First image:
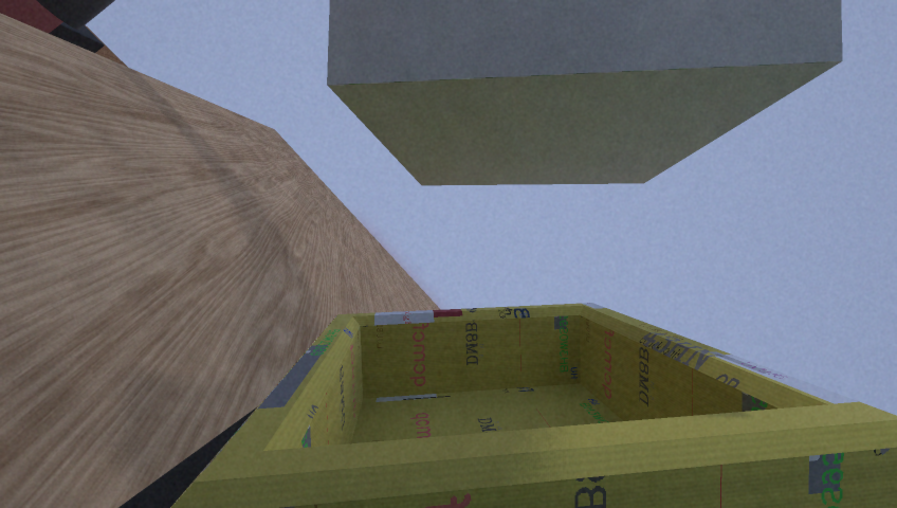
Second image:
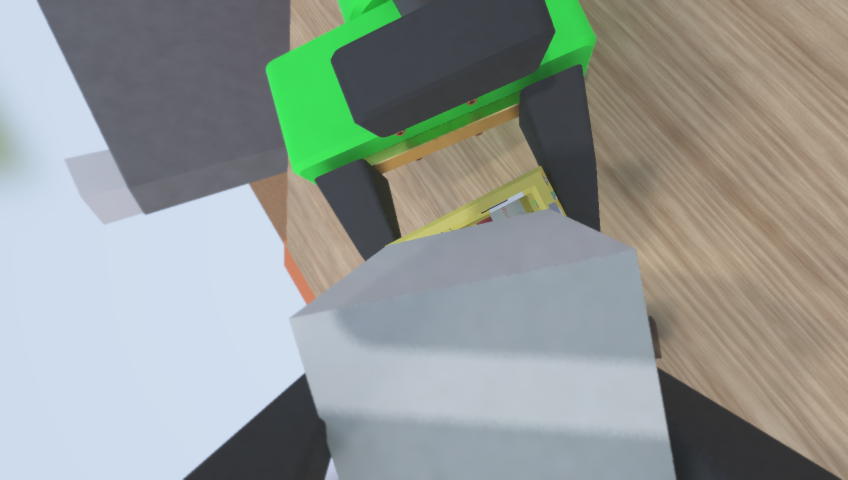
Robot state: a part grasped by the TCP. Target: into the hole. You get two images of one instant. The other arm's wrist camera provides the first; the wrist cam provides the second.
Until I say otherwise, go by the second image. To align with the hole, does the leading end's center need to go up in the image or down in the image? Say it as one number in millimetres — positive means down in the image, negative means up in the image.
-0.3

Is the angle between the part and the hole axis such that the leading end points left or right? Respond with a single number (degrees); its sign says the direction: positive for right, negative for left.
+0.4

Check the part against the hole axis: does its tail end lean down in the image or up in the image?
down

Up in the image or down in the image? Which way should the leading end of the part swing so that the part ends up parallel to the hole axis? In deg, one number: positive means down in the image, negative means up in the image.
+6.0

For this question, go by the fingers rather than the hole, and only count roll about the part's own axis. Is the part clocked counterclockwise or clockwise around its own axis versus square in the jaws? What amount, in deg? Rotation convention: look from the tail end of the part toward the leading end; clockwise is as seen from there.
counterclockwise, 13.7°
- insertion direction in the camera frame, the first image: [0.02, 1.00, 0.05]
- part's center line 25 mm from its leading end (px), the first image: [540, 4]

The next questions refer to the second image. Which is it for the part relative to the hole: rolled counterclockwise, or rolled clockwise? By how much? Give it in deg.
clockwise, 13.9°
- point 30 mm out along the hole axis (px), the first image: [496, 171]
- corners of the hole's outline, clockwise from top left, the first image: [359, 317], [579, 307], [793, 398], [292, 437]
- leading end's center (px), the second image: [483, 305]

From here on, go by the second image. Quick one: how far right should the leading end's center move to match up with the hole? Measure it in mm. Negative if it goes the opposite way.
+7.2

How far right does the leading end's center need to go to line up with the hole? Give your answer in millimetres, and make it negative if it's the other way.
+7.2
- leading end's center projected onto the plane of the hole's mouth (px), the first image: [541, 346]
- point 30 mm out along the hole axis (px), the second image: [505, 302]
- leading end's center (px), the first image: [538, 151]
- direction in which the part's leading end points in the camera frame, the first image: [-0.02, 1.00, -0.04]
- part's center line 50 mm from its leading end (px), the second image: [485, 400]
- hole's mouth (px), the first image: [499, 343]
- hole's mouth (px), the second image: [499, 285]
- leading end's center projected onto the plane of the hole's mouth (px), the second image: [481, 285]

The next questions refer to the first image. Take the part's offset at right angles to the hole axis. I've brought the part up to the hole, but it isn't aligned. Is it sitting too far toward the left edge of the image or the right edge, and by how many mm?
The right edge, 7.1 mm

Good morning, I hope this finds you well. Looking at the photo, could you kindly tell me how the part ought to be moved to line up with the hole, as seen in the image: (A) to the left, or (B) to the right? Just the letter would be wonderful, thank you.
A

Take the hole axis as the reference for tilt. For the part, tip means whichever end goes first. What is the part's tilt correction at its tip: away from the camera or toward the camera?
The tip needs 5.9° away from the camera.

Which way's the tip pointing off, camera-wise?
Toward the camera.
